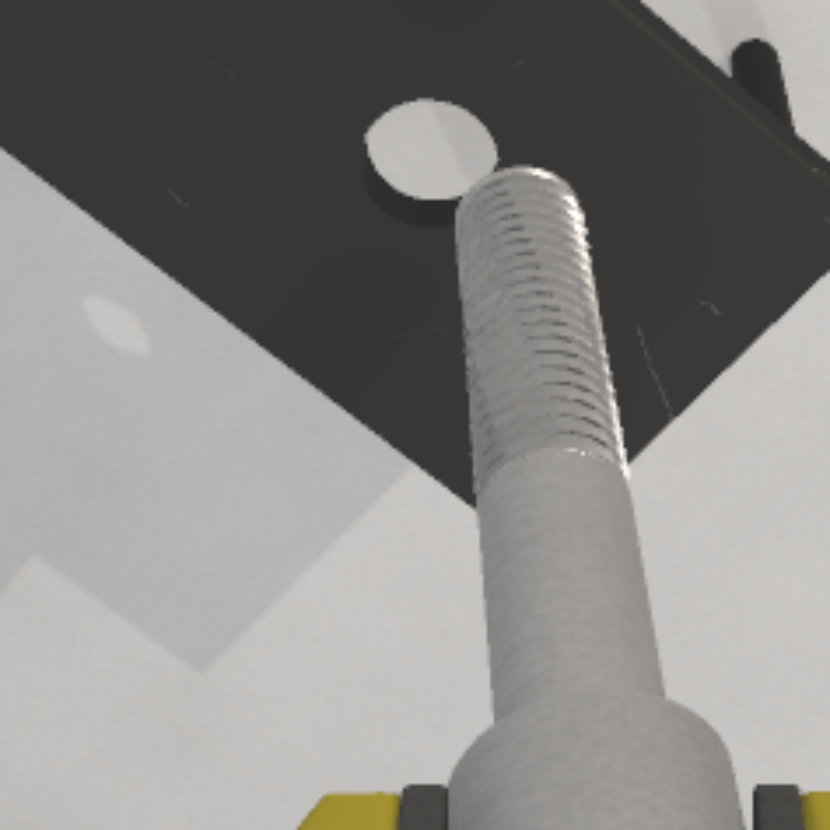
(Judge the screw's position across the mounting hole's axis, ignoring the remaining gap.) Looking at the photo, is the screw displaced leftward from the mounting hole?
No

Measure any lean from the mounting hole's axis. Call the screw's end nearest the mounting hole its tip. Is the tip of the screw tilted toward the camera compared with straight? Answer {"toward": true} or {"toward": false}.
{"toward": true}

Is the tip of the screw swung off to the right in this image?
No.

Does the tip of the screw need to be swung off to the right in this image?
Yes.

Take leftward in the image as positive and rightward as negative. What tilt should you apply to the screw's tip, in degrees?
-7°

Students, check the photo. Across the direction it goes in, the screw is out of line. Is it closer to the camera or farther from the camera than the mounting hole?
Closer

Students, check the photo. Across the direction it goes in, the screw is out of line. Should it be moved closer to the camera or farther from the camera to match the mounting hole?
Farther
